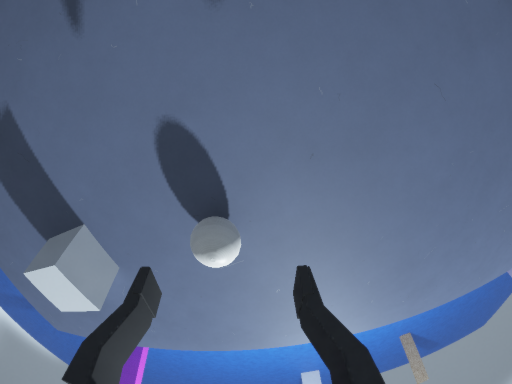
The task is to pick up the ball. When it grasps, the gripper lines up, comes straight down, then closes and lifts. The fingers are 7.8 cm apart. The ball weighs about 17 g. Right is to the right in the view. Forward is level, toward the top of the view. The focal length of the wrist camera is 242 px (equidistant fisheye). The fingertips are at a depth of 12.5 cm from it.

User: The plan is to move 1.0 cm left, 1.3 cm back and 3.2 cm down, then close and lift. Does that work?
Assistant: No
